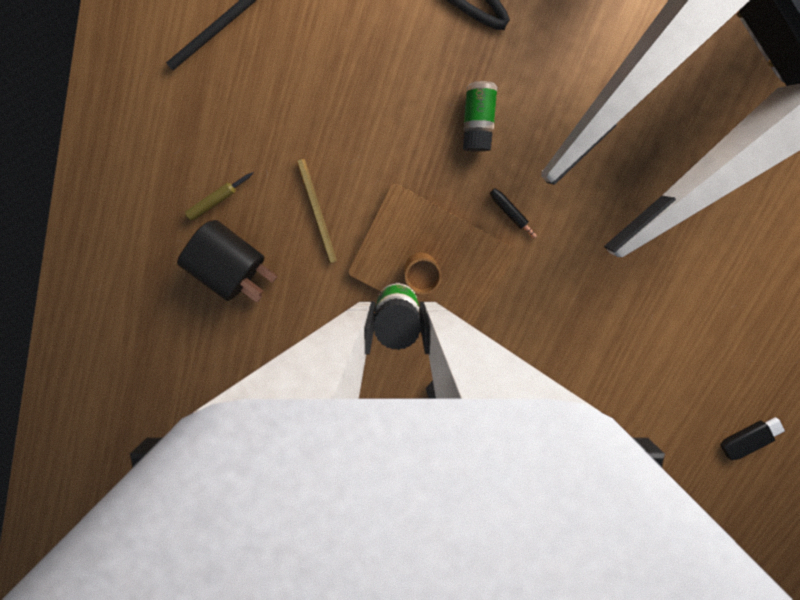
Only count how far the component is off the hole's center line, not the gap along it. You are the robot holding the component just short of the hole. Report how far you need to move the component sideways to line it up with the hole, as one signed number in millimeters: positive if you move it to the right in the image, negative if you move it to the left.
+19.2 mm
